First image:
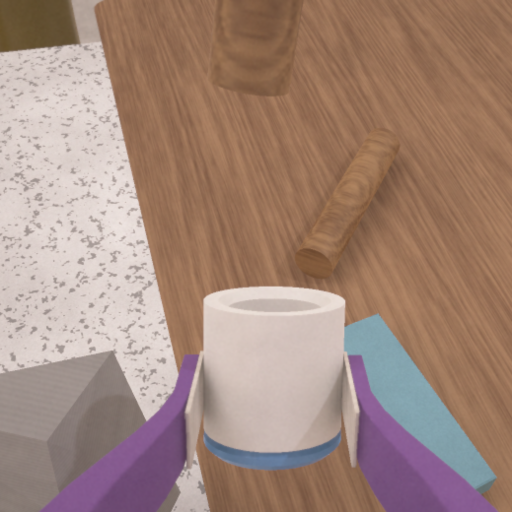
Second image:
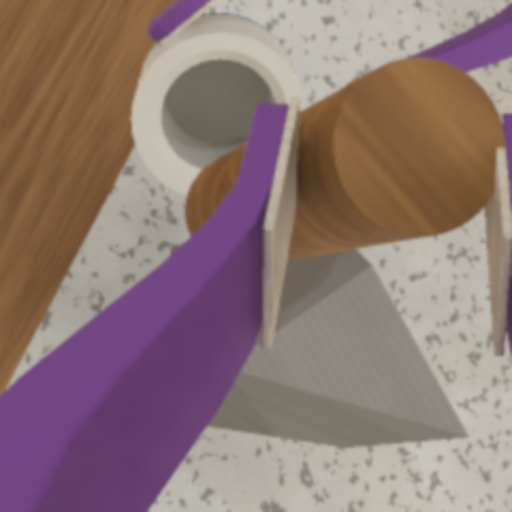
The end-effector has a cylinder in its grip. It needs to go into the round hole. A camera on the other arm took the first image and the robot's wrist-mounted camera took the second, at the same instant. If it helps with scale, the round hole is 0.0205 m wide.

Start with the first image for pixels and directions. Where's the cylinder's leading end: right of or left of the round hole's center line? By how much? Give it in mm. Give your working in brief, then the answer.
Tip at (248, 84), round hole at (275, 299)
Gap along the axis ≈ 45.1 mm
Pushed straight in, it lands at (246, 298)
Its miss has a component of 28.2 px left
Scale that way ≈ 4.65 px/mm
Offset = 28.2 / 4.65 = 6.1 mm
Final answer: Left, 6.1 mm
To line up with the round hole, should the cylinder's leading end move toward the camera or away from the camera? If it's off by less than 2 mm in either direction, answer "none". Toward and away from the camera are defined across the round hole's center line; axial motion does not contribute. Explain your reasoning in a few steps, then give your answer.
Tip at (248, 84), round hole at (275, 299)
Gap along the axis ≈ 45.1 mm
Pushed straight in, it lands at (246, 298)
Its miss has a component of 1.3 px away from the camera
Scale that way ≈ 0.94 px/mm
Offset = 1.3 / 0.94 = 1.4 mm
Final answer: none
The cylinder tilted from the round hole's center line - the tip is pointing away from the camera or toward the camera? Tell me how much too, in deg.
Away, 18°
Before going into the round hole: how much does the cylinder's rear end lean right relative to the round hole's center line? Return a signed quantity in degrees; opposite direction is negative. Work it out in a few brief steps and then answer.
Tip at (248, 84)
10 mm back along its center line: (255, 34)
If it were straight, that would be at (249, 33)
The difference has a component of 6.2 px right
At about 5.0 px/mm, that's 6.2 / 5.0 = 1.2 mm
Its rear end leans asin(1.2 / 10) = 7° that way, so its tip points left
Final answer: 7
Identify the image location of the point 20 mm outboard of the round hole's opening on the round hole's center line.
(276, 207)
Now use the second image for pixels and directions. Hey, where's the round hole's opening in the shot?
(219, 117)
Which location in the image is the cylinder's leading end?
(241, 209)
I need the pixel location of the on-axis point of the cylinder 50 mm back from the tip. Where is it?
(320, 181)
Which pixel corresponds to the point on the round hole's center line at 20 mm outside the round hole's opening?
(220, 139)
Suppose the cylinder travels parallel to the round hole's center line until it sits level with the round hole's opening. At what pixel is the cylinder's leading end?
(235, 147)
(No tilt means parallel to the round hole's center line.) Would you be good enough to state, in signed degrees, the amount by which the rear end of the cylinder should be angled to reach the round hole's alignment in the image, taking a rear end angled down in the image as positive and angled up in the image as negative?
+17°
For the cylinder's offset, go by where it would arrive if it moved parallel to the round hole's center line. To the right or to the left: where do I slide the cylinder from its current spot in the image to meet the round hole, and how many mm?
To the left, 2.8 mm
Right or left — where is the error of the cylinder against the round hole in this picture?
Right
